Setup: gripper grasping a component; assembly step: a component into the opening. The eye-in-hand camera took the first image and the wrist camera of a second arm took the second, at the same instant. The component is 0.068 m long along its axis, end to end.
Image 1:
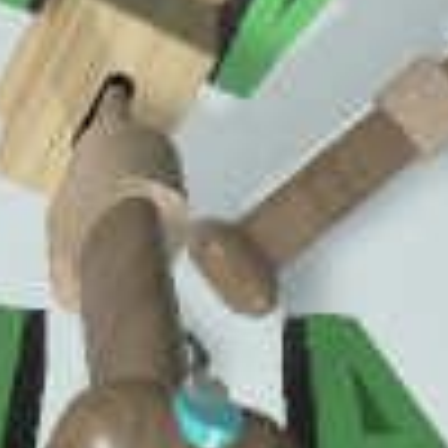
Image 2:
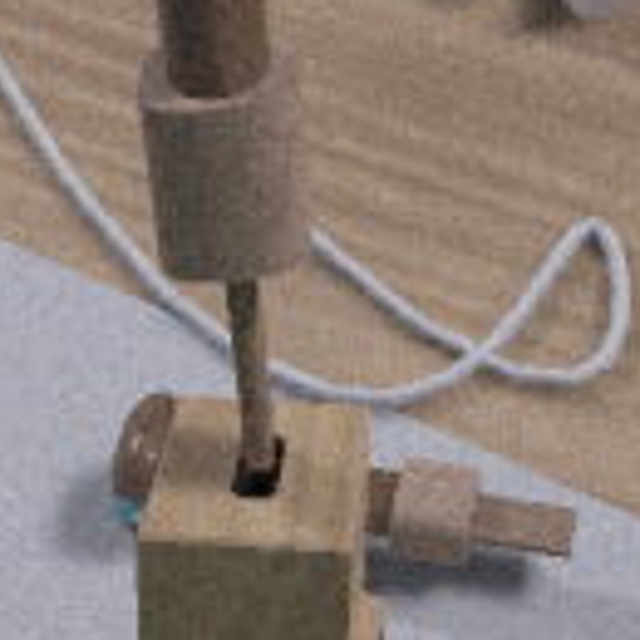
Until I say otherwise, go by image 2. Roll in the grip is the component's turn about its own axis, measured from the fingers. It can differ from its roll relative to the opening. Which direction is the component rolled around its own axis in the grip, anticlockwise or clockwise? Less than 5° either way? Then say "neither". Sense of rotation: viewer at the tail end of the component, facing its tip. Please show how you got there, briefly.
Across its tip, its midline runs from [247, 443] to [273, 441]
Square in the fingers, that would run from [248, 445] to [272, 439]
So it's rolled about 21° clockwise
Final answer: clockwise
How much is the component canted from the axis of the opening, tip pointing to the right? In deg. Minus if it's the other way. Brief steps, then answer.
Tip at [260, 442]
20 mm back along its center line: [229, 165]
If it were straight, that would be at [264, 165]
The difference has a component of 35.2 px to the left
At about 15.47 px/mm, that's 35.2 / 15.47 = 2.3 mm
Its tail end leans asin(2.3 / 20) = 7° that way, so its tip points to the right
Final answer: 7
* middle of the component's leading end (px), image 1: [102, 122]
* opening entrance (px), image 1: [102, 116]
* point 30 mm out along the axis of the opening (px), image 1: [88, 249]
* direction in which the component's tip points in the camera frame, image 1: [-0.11, -0.51, 0.85]
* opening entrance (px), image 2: [259, 465]
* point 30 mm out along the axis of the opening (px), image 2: [265, 40]
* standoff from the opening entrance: 1.9 mm
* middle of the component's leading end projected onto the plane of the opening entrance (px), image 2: [260, 466]
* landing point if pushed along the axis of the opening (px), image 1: [102, 115]
